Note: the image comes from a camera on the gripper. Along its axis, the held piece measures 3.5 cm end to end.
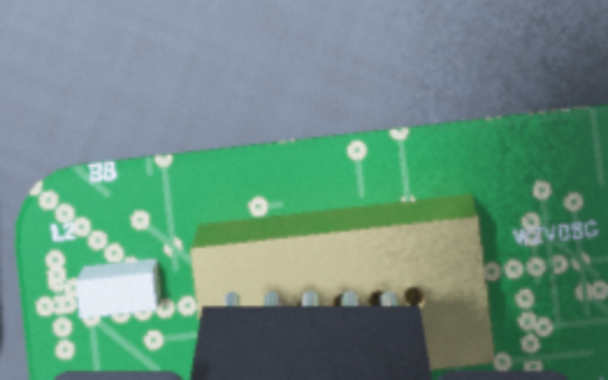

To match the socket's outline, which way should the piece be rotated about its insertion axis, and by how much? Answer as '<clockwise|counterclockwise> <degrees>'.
counterclockwise 7

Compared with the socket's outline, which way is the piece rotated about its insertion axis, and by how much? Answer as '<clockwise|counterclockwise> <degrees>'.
clockwise 7

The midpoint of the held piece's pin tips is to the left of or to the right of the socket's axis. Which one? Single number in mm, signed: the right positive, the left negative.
-2.9

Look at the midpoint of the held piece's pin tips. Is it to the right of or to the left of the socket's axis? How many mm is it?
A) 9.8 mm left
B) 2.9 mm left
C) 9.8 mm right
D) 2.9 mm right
B

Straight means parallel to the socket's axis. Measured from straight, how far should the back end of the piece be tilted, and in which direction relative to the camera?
2°, toward the camera

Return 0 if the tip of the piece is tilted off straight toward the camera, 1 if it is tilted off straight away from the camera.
0

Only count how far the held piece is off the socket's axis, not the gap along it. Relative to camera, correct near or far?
Far

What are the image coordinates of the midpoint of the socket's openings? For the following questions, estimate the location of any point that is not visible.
[342, 305]

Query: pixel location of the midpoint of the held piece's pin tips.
[310, 298]

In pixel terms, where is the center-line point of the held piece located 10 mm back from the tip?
[310, 345]

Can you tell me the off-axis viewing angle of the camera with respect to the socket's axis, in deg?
19°

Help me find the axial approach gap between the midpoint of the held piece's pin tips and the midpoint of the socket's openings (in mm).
12.7 mm

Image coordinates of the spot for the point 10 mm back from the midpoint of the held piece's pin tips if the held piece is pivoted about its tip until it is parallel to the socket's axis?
[308, 340]

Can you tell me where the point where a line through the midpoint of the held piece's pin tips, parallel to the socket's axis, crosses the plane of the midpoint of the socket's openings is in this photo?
[313, 253]

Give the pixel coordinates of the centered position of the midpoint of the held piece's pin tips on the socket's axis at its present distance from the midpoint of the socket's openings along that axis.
[342, 355]
